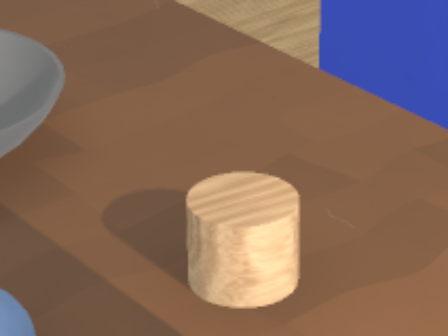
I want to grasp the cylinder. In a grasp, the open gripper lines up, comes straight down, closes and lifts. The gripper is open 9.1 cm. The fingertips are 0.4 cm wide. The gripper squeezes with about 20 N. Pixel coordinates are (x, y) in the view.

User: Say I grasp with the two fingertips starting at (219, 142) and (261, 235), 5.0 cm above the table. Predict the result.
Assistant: The fingers miss it, and close on air.
